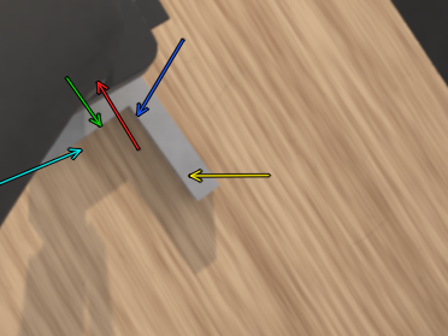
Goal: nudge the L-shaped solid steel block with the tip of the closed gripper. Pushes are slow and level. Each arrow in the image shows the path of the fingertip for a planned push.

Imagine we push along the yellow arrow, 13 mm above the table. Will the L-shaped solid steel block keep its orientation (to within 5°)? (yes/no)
no

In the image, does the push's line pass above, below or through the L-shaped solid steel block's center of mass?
Below it

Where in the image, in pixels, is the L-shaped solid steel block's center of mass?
(127, 130)

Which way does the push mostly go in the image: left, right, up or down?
left
